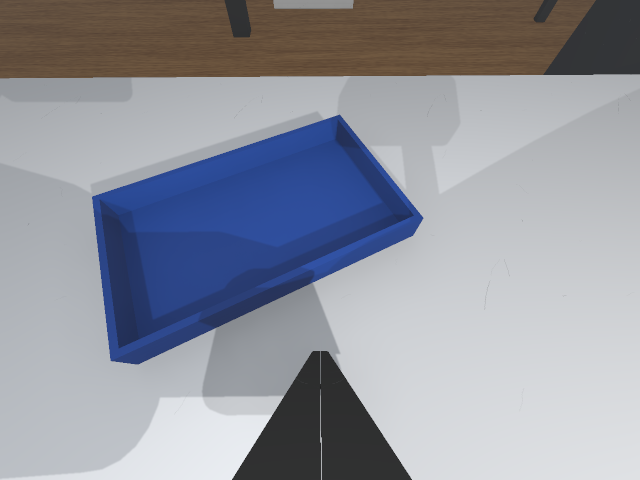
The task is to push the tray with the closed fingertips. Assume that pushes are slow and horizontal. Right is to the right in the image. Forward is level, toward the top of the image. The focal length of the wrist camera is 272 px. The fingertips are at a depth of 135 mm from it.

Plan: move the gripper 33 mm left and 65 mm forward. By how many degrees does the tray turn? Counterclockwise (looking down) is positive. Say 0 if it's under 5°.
0
